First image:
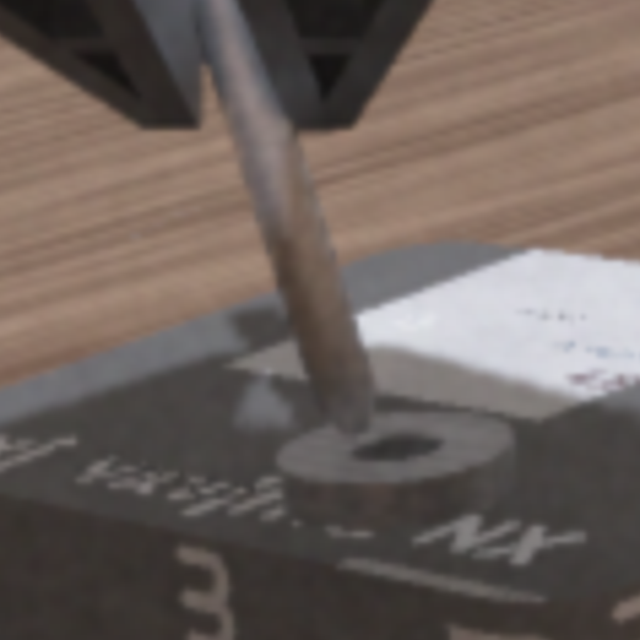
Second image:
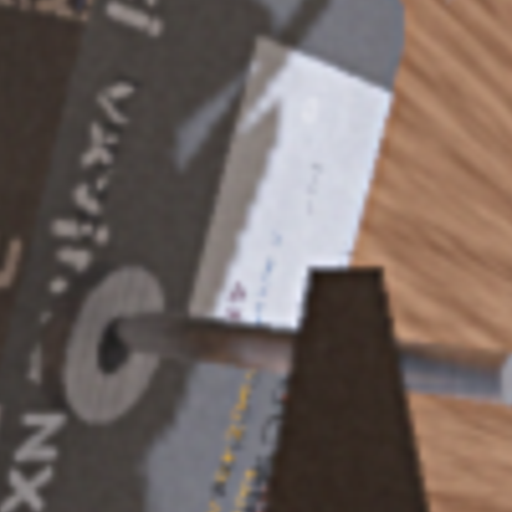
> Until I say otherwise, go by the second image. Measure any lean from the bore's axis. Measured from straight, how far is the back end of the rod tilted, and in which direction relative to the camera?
8°, toward the camera

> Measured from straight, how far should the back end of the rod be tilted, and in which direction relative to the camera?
8°, away from the camera

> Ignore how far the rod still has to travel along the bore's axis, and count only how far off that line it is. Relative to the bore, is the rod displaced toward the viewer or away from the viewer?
Toward the viewer

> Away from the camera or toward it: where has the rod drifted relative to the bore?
Toward it

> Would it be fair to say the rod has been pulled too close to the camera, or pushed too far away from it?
pulled

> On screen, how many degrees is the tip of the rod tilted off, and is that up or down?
8°, down

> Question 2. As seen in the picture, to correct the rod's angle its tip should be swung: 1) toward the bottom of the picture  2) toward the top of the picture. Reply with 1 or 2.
2

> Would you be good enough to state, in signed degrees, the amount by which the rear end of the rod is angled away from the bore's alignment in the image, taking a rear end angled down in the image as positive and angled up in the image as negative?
-8°

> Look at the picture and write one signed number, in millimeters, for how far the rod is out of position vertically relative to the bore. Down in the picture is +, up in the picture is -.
-1.8 mm

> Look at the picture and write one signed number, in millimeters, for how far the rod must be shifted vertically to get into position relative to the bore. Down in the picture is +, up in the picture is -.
+1.8 mm
